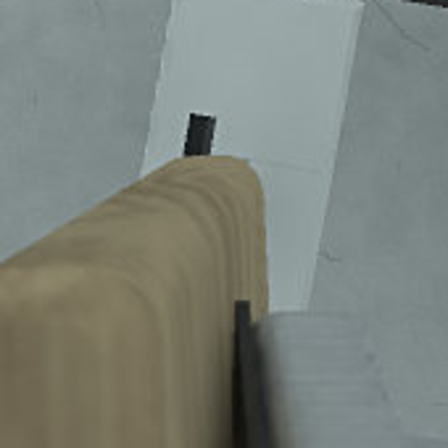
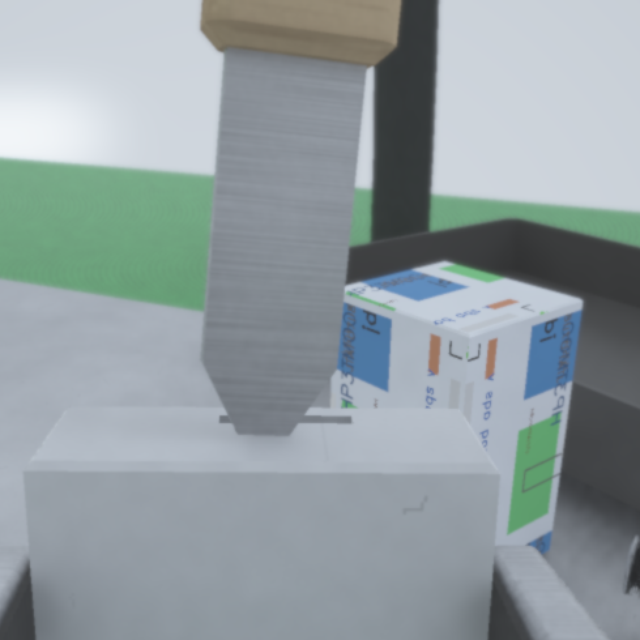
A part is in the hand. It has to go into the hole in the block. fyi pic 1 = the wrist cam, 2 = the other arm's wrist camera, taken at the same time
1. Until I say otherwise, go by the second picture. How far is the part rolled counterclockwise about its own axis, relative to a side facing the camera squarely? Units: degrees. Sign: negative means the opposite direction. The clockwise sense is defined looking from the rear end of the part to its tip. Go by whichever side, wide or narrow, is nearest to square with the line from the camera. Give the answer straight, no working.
14
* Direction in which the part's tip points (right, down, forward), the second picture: [-0.09, 0.99, 0.15]
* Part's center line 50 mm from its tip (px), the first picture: (201, 298)
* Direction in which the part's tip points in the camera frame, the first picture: [0.09, 0.07, 0.99]
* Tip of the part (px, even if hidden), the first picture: (248, 228)
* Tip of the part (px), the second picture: (262, 434)
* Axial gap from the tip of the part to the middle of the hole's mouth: 1 mm
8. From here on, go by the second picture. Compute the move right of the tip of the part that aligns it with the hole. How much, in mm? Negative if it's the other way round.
3
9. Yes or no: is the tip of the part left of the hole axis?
Yes
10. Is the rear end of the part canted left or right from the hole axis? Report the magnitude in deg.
Right, 5°
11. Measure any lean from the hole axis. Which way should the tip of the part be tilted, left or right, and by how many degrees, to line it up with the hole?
Right, 5 degrees
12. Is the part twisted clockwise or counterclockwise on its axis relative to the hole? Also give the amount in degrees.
Counterclockwise, 13°
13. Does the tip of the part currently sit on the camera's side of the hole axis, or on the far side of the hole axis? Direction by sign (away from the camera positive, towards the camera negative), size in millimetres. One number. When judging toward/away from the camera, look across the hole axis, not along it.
-7
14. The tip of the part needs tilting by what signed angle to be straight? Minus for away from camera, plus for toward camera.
-7°
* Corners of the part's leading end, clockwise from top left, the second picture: (236, 432), (287, 434), (289, 436), (238, 434)
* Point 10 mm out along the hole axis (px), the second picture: (286, 338)
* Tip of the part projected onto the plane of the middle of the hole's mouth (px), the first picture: (248, 227)
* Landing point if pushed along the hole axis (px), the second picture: (262, 438)
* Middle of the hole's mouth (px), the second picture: (285, 419)
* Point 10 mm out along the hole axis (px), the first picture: (189, 210)
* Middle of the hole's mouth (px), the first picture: (189, 191)
